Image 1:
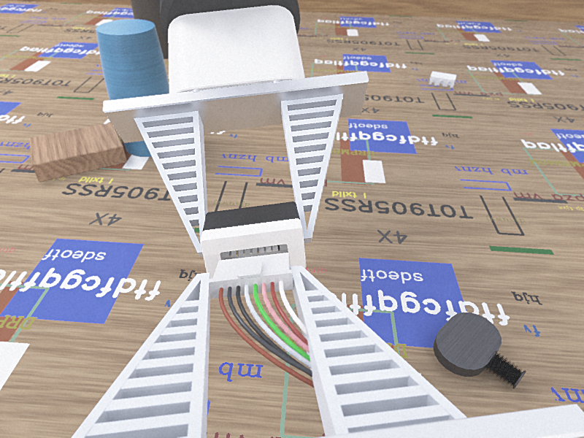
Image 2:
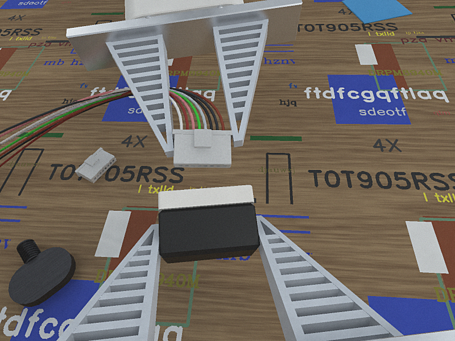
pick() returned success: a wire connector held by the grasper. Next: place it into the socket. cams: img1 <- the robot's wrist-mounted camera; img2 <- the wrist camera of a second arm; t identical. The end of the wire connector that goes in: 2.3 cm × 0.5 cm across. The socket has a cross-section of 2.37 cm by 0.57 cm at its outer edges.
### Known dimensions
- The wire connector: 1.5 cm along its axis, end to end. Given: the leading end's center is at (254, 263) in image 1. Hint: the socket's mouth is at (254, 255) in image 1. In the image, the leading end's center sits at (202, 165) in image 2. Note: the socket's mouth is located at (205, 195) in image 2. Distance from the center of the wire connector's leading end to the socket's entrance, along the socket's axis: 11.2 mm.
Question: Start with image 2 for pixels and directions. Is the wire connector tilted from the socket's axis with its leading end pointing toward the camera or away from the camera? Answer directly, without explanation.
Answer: Away
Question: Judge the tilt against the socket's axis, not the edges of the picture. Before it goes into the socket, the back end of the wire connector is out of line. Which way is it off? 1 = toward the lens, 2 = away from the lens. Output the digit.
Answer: 1
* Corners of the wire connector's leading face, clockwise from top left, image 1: (218, 260), (289, 252), (290, 265), (221, 273)
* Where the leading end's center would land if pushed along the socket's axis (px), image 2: (204, 192)
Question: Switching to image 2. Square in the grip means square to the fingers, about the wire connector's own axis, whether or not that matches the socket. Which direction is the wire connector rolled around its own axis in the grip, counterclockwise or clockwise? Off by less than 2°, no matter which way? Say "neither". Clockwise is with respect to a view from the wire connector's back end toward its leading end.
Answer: Counterclockwise
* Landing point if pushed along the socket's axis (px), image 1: (254, 246)
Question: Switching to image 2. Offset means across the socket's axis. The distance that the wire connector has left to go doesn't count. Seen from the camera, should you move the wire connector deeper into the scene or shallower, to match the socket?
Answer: Deeper
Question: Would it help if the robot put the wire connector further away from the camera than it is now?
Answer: Yes
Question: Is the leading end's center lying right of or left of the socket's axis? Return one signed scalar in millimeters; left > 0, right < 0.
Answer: 0.3
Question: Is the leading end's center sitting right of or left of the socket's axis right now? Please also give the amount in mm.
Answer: Left, 0.3 mm
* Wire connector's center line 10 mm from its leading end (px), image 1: (252, 278)
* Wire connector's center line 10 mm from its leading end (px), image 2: (202, 142)
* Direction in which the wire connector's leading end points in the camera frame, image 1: [0.00, -0.34, 0.94]
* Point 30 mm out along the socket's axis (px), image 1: (256, 307)
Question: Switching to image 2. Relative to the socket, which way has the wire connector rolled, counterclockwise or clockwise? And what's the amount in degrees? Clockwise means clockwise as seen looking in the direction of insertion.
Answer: Counterclockwise, 1.2°
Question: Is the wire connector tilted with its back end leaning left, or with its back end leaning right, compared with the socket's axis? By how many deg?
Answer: Right, 4.5°
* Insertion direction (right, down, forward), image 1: [-0.09, -0.41, 0.91]
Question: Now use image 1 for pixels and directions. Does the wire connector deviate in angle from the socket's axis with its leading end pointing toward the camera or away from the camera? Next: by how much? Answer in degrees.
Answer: Away, 4.3°
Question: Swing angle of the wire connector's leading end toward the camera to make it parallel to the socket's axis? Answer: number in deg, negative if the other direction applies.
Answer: 4.3
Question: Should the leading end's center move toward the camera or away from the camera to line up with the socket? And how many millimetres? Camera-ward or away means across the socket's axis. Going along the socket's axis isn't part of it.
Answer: Away, 3.6 mm
